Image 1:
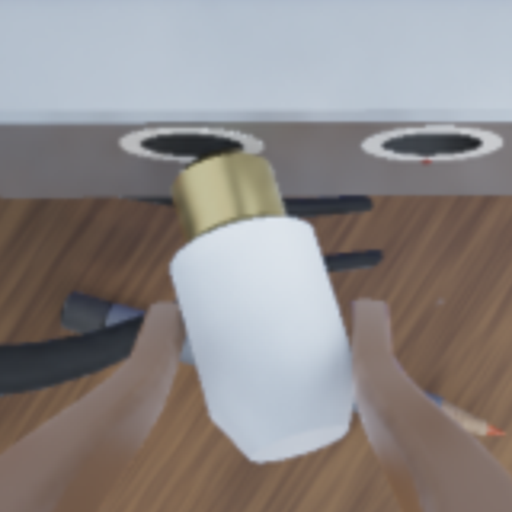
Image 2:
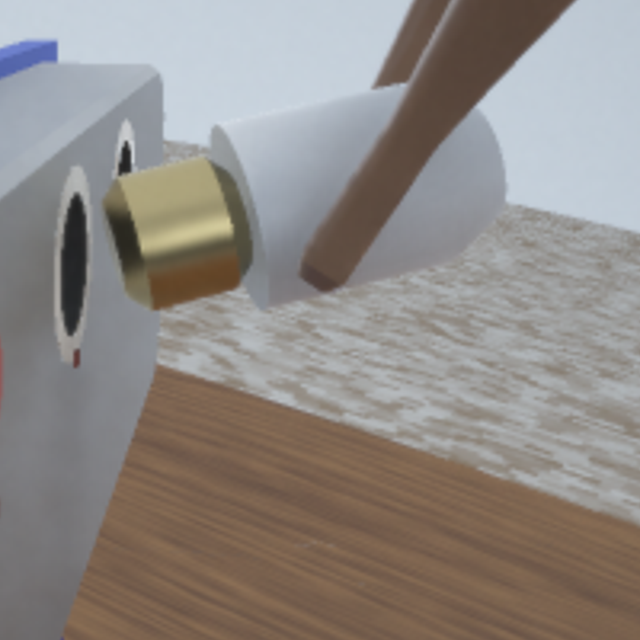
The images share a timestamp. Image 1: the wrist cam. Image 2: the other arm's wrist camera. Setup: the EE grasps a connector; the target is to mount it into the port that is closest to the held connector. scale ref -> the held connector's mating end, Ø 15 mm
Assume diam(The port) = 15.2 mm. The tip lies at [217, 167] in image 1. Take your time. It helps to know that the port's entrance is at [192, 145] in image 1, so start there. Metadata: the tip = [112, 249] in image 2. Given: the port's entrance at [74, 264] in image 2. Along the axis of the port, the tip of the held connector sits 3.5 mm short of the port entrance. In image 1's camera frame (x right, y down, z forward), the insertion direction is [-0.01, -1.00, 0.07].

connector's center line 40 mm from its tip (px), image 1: [293, 424]
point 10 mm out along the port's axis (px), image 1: [192, 213]
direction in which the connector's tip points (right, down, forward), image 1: [-0.30, -0.91, 0.28]
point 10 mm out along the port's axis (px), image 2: [169, 269]
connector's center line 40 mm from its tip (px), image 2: [456, 166]
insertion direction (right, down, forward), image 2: [-0.99, -0.08, 0.15]
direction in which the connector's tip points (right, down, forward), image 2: [-0.97, 0.26, 0.00]
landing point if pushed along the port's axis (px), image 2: [80, 248]
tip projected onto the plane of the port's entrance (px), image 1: [217, 144]
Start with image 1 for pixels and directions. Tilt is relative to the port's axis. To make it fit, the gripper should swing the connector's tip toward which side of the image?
Right
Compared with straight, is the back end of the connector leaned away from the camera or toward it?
Toward the camera
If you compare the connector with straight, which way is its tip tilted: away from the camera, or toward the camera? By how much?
Away from the camera, 16 degrees
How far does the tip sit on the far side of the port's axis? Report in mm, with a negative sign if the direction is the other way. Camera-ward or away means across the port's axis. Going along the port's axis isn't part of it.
-1.3
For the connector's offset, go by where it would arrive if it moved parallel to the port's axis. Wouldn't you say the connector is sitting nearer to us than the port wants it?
Yes
